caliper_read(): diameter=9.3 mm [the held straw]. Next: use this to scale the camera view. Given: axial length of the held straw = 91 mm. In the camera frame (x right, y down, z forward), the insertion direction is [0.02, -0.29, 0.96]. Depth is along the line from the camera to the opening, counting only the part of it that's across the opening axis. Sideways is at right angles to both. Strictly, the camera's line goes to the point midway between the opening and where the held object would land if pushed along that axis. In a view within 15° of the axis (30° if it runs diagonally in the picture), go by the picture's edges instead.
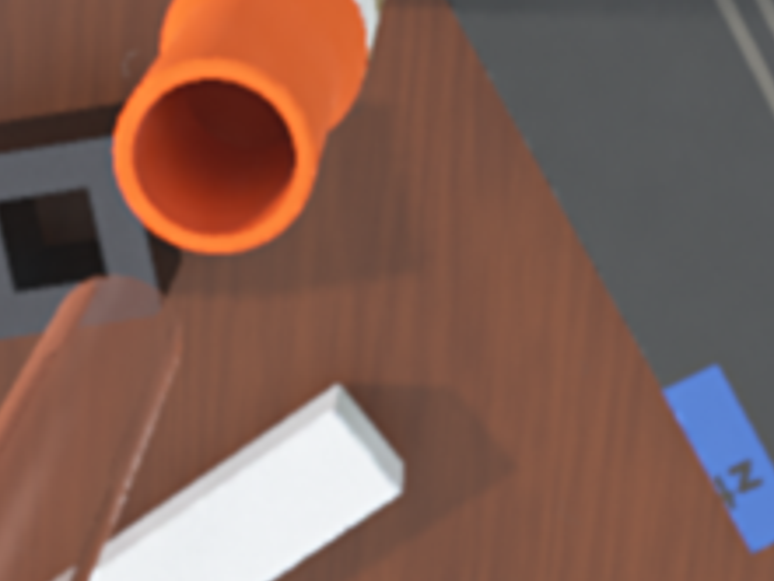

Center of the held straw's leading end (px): [118, 336]
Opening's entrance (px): [214, 158]
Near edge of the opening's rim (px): [248, 85]
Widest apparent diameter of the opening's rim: 167 px
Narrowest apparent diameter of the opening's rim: 158 px
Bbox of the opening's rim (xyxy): [132, 77, 297, 237]
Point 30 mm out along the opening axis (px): [162, 268]
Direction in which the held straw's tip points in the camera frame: [0.02, -0.29, 0.96]
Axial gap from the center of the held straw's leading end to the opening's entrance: 31.9 mm
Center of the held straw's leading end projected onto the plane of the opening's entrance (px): [180, 208]

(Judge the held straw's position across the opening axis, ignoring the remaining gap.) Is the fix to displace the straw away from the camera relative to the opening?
No

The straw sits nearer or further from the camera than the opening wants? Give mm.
Further, 5.5 mm.

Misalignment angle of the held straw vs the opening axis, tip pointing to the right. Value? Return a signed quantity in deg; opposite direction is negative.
0
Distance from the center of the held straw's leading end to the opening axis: 5.5 mm
